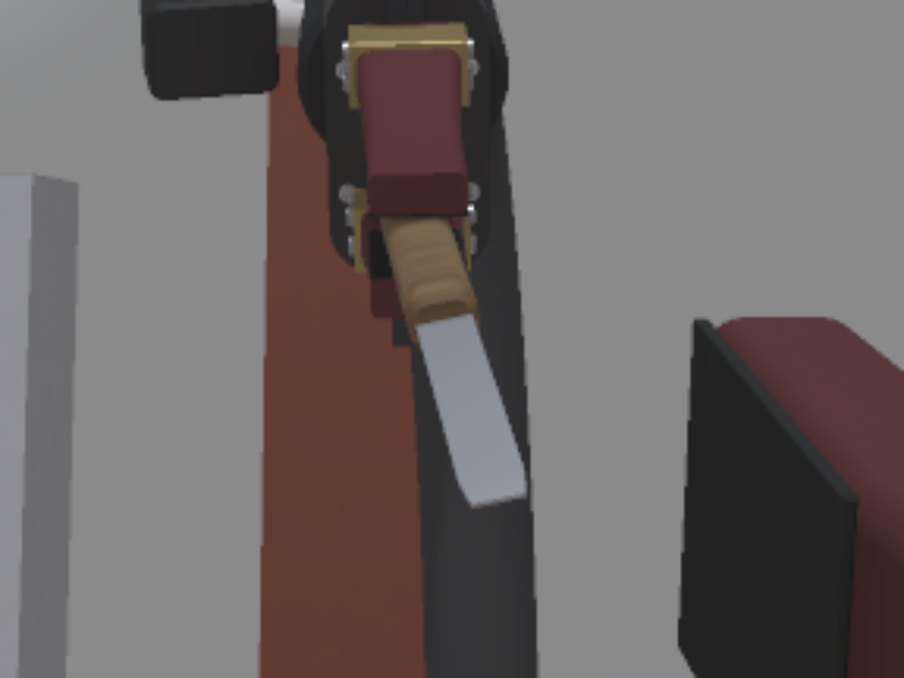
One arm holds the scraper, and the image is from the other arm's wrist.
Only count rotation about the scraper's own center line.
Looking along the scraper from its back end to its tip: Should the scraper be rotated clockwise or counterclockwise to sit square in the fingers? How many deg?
10° counterclockwise

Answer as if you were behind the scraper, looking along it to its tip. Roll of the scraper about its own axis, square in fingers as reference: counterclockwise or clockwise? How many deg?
10° clockwise
